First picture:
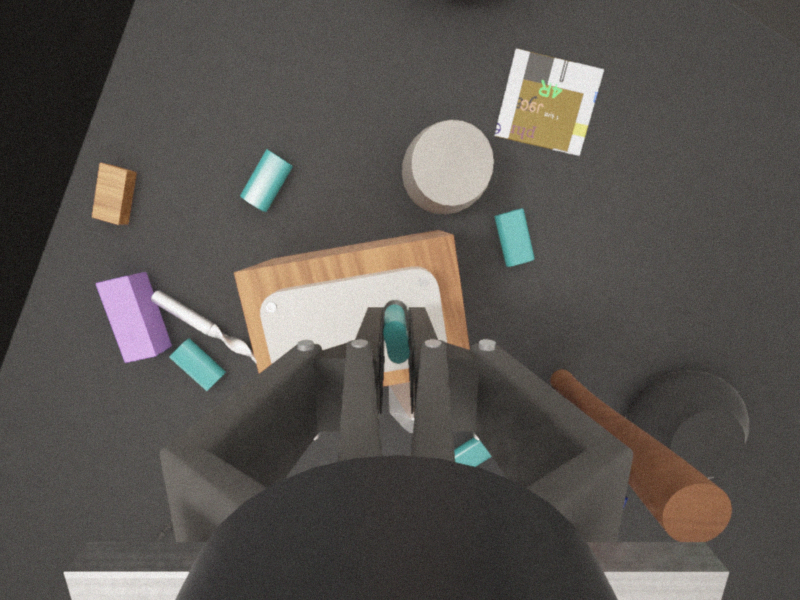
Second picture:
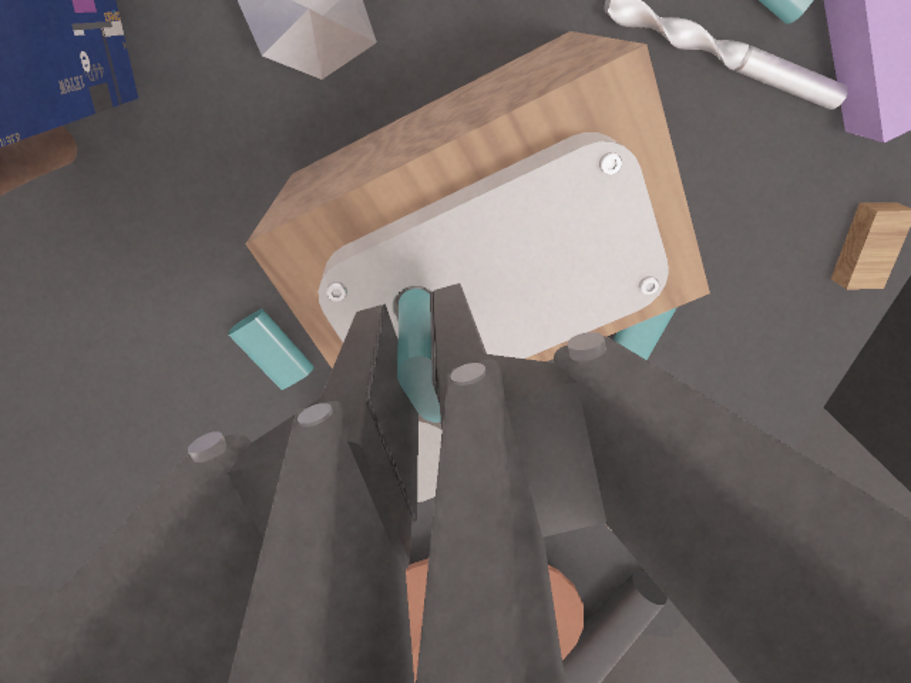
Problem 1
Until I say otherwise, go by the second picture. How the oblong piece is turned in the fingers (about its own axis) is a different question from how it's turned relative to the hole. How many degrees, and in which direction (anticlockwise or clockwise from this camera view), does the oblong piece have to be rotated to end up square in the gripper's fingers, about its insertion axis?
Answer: 9.7°, clockwise

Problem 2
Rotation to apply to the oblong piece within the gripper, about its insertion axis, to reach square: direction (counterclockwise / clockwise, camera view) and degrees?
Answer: clockwise, 9.7°

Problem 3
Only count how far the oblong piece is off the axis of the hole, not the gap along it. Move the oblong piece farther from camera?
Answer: Yes

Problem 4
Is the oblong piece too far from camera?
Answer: No
